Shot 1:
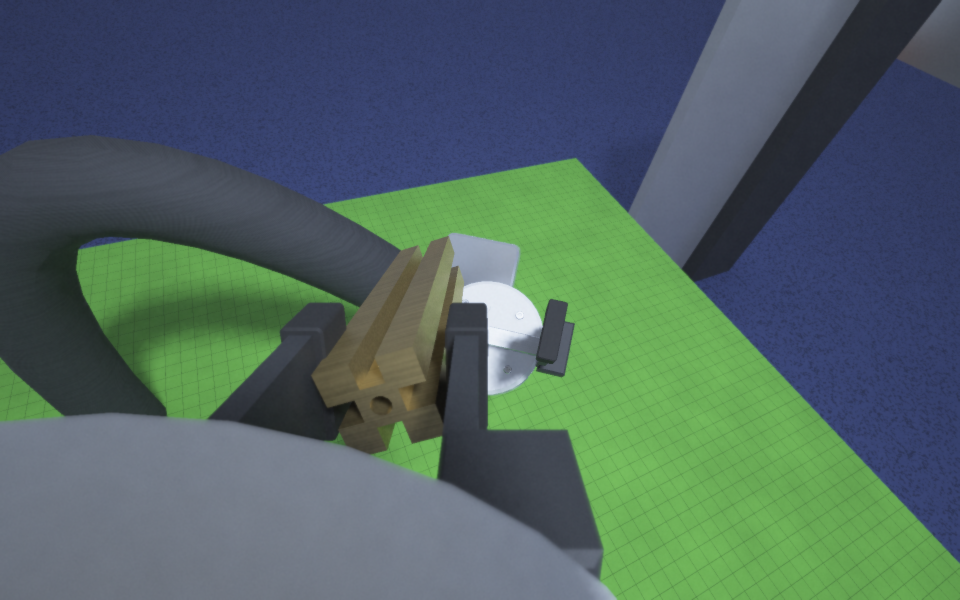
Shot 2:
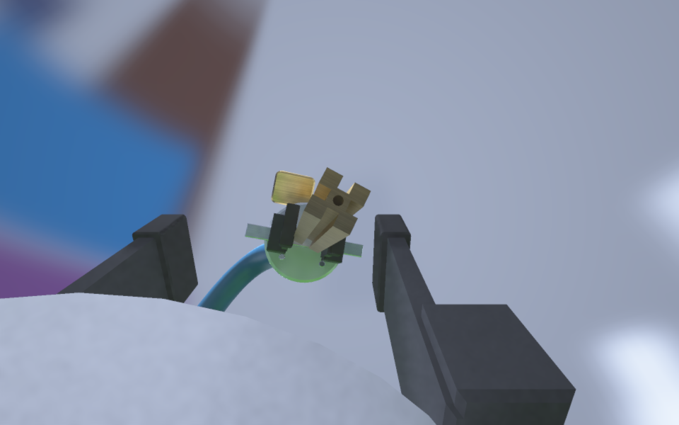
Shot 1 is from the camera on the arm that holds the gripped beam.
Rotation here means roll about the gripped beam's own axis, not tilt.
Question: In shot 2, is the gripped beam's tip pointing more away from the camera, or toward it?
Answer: toward

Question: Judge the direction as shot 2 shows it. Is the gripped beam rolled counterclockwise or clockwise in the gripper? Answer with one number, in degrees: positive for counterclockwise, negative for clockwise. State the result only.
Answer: -17

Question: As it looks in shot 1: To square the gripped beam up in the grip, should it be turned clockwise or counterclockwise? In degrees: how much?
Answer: 17 degrees clockwise

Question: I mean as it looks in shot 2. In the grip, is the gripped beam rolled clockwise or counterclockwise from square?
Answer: clockwise
